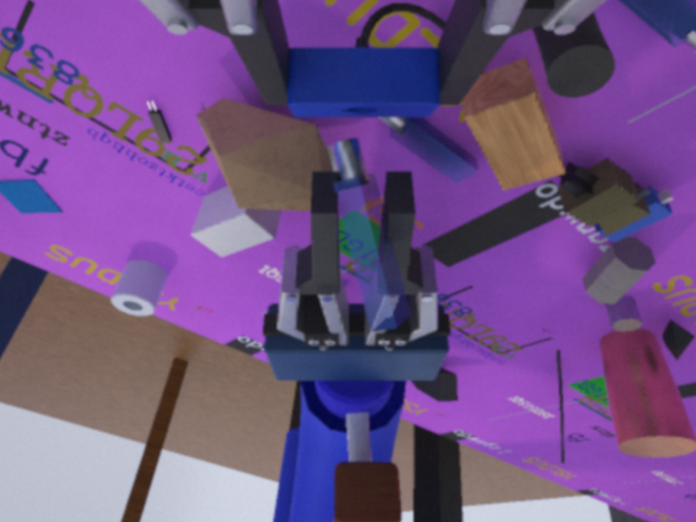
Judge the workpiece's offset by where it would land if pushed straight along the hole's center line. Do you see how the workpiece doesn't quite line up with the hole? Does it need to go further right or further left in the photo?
It needs to go further right.
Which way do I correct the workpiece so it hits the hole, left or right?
right
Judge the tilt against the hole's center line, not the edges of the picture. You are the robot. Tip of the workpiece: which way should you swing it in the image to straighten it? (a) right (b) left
a
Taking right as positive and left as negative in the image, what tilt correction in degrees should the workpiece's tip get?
14°
